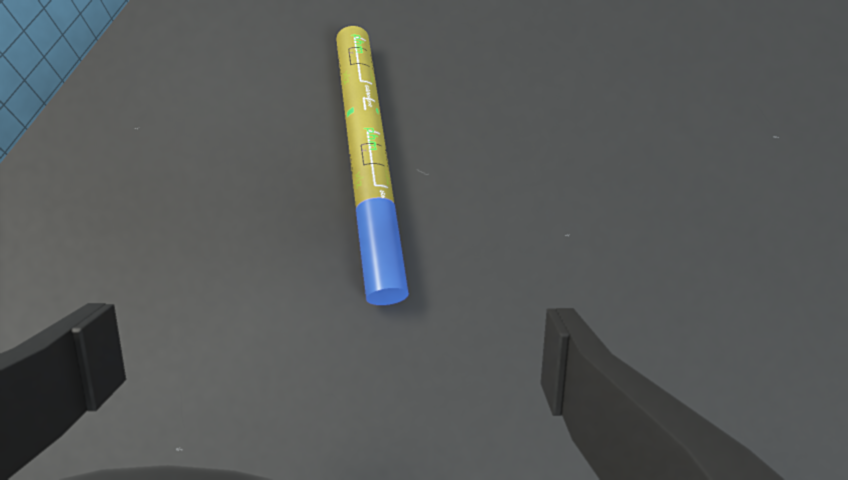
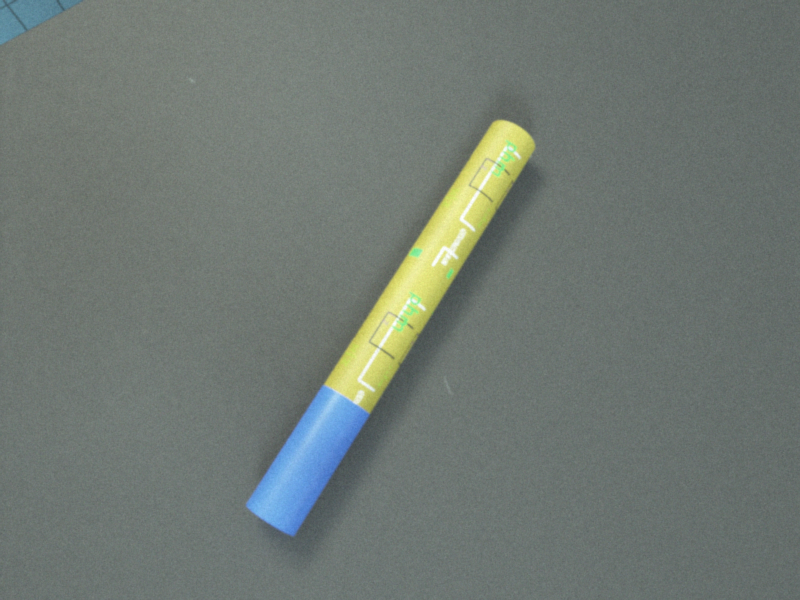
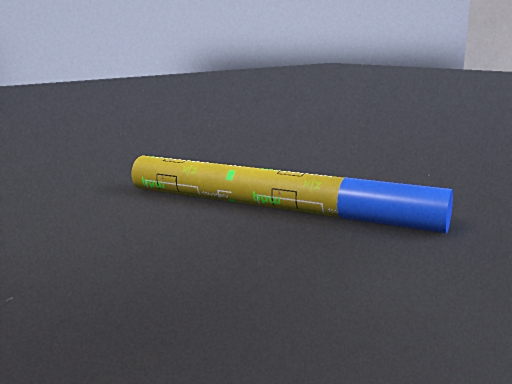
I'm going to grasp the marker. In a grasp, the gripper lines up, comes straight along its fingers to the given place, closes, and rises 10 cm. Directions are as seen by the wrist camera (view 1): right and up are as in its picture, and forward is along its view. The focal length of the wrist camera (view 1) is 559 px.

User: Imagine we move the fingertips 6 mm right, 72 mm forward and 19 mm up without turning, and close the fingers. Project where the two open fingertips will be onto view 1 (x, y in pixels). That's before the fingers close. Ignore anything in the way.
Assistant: (241, 254) and (516, 257)

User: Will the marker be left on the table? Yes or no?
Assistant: Yes

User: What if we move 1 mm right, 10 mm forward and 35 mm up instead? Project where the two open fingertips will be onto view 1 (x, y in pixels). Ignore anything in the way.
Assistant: (146, 199) and (540, 204)

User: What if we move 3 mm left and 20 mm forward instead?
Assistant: (149, 329) and (516, 332)

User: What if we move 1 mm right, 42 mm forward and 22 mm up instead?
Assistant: (194, 249) and (517, 253)

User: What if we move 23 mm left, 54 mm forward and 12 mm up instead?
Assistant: (140, 277) and (442, 280)

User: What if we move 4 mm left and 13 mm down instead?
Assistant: (105, 396) and (526, 400)

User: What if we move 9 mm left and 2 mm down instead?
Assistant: (84, 351) and (506, 355)

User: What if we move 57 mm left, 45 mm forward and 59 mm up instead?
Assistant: (20, 133) and (338, 137)
